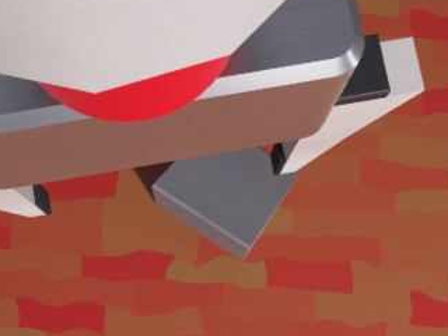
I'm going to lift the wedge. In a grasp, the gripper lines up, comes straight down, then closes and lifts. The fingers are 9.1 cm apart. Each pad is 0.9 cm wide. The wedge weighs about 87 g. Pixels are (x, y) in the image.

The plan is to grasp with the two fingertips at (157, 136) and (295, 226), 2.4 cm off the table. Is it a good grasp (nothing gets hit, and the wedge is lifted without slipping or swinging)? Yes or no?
Yes
